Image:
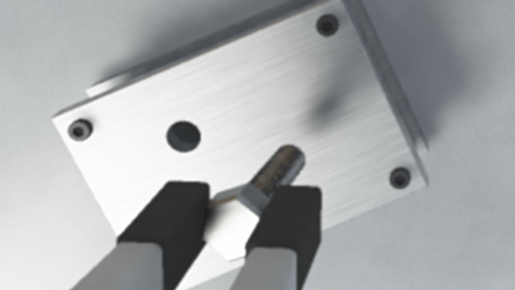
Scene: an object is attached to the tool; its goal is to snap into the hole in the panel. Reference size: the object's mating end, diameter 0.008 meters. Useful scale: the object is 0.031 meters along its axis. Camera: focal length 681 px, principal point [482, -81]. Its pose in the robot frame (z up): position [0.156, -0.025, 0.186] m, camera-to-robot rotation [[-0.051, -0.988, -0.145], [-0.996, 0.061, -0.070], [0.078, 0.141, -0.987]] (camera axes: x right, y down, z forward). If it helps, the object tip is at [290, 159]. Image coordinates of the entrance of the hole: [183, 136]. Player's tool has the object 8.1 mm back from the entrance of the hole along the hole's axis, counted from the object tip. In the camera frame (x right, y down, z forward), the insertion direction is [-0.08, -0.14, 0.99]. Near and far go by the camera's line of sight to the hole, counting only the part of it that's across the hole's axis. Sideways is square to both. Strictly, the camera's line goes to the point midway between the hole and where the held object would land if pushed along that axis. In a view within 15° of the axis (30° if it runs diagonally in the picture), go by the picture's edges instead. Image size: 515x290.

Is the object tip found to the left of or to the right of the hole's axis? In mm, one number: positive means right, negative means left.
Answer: 24.7
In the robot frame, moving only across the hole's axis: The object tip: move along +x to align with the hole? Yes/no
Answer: yes
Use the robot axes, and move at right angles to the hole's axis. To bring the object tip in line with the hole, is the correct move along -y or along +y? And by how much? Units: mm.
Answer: +y, 27.1 mm
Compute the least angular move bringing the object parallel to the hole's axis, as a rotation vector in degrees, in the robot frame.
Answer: [9, -3, 0]
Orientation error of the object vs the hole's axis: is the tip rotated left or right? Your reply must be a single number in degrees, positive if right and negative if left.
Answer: 9
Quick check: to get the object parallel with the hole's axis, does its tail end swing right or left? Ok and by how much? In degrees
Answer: right, 9°
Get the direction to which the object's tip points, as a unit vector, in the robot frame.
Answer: [-0.05, -0.16, -0.99]
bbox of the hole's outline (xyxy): [165, 120, 201, 153]
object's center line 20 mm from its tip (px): [255, 202]
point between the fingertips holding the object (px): [244, 211]
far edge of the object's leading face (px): [282, 171]
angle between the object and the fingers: 5°
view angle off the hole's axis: 31°
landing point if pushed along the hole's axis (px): [297, 143]
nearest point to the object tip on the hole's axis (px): [171, 152]
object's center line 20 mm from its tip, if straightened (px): [271, 205]
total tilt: 10°
